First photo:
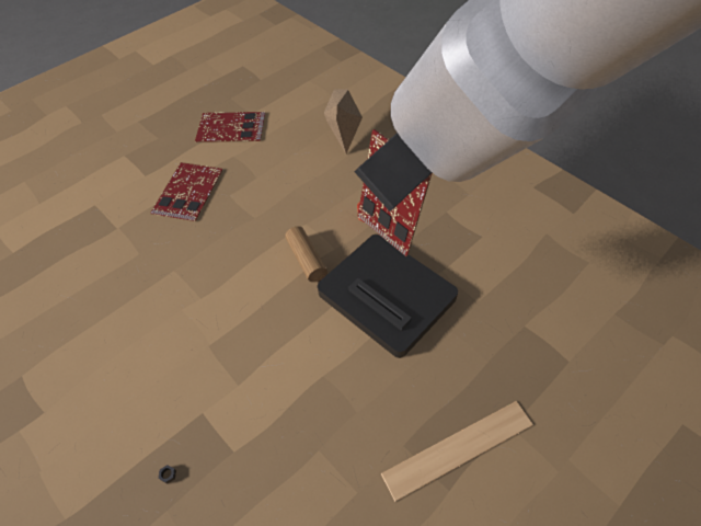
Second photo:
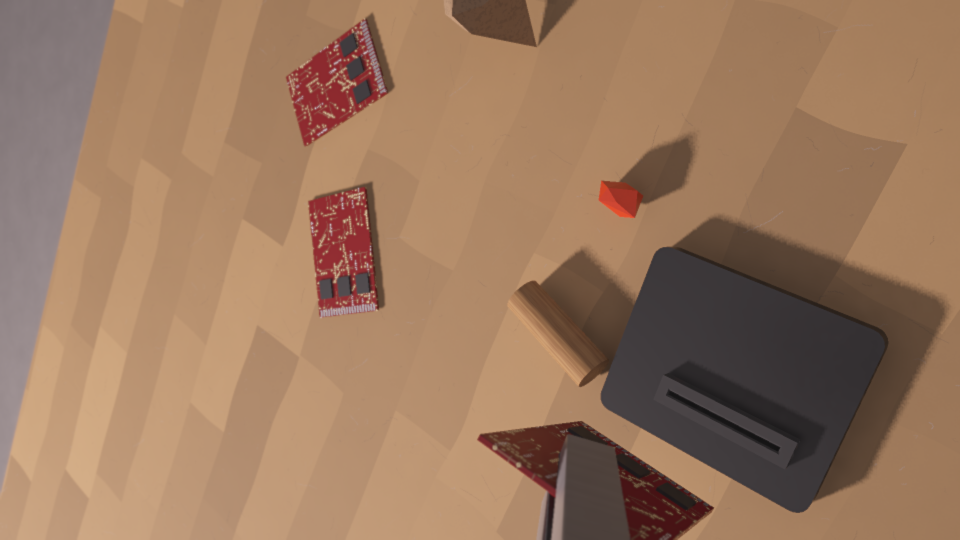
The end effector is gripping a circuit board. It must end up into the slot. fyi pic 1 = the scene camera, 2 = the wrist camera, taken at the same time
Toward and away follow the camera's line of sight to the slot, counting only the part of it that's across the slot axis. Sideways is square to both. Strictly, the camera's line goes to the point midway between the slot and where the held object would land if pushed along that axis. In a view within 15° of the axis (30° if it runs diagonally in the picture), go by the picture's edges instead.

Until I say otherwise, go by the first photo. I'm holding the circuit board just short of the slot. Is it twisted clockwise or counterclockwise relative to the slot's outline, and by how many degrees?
Clockwise, 4 degrees.

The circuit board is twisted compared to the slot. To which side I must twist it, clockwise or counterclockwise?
Counterclockwise

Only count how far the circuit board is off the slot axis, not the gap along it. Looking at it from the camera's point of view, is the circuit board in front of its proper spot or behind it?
behind

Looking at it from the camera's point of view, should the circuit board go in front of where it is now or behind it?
front

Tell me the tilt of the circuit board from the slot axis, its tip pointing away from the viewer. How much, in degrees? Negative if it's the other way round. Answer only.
-6

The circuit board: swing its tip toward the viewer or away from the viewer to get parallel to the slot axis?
away

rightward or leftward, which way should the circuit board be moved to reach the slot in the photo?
leftward

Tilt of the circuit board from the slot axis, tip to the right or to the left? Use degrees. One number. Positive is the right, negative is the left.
-9

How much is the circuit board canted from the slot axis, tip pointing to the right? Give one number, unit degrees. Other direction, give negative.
-9
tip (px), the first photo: (381, 235)
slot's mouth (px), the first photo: (379, 301)
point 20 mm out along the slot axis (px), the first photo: (379, 287)
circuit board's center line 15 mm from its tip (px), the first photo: (385, 218)
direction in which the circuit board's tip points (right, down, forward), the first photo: [-0.12, 0.66, 0.74]
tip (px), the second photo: (643, 464)
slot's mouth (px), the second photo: (721, 420)
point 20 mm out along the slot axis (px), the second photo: (704, 430)
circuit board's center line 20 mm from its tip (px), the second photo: (623, 471)
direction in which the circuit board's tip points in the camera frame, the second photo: [0.46, 0.13, 0.88]
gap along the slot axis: 0.0785 m
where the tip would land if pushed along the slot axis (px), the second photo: (724, 415)
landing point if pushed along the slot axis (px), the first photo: (381, 300)

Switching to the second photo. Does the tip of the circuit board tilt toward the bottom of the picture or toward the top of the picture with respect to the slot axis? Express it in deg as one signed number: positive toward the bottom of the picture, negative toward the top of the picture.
+3

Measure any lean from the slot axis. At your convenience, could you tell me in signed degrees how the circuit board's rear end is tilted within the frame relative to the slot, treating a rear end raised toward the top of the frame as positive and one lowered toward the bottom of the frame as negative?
+3°
